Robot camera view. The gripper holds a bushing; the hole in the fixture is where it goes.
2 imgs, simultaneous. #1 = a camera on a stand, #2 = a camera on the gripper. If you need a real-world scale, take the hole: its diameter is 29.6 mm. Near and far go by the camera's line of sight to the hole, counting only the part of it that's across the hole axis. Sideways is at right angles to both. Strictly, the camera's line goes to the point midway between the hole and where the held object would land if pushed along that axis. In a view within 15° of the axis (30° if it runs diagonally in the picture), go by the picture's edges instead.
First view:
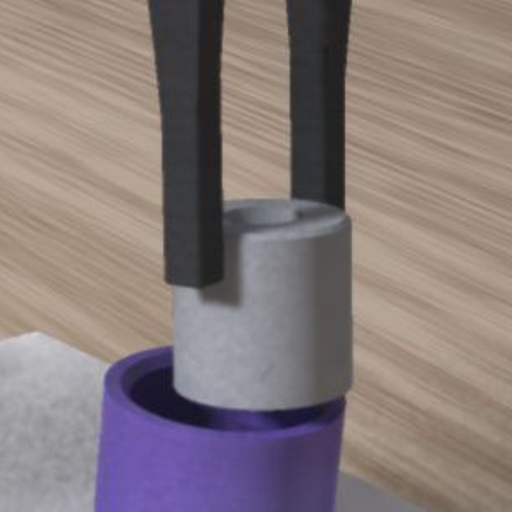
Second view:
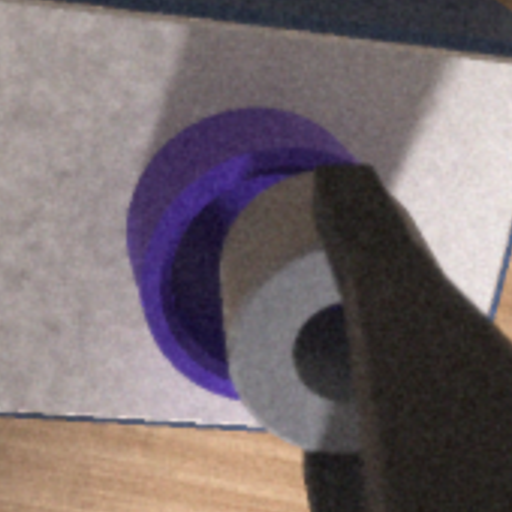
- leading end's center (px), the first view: (263, 383)
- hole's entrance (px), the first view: (225, 389)
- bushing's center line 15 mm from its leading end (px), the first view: (262, 289)
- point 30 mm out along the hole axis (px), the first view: (242, 206)
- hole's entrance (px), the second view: (278, 280)
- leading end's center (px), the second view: (321, 269)
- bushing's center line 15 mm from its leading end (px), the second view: (335, 312)
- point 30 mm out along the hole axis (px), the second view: (335, 381)
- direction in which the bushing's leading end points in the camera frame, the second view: [0.00, -0.36, 0.93]
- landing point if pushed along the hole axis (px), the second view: (318, 263)
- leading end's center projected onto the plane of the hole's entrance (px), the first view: (262, 395)
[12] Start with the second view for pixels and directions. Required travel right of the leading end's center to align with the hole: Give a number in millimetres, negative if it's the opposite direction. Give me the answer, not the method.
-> -5.9
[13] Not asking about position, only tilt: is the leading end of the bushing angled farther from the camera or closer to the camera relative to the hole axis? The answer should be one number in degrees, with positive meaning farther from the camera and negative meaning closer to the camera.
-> 5
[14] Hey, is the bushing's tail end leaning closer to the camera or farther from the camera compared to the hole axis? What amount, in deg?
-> 5° closer
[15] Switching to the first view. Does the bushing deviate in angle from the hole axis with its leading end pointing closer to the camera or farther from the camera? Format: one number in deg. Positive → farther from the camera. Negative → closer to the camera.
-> -5
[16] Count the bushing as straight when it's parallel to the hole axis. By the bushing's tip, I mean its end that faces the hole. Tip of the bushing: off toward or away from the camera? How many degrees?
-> Toward, 5°
